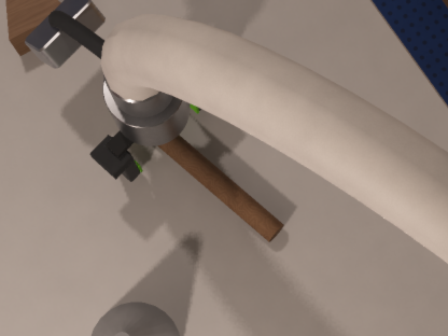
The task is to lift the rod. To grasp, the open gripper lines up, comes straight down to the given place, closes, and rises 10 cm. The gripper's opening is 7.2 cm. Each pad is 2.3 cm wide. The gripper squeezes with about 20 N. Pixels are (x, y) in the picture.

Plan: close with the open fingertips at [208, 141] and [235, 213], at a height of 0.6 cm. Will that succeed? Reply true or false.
false
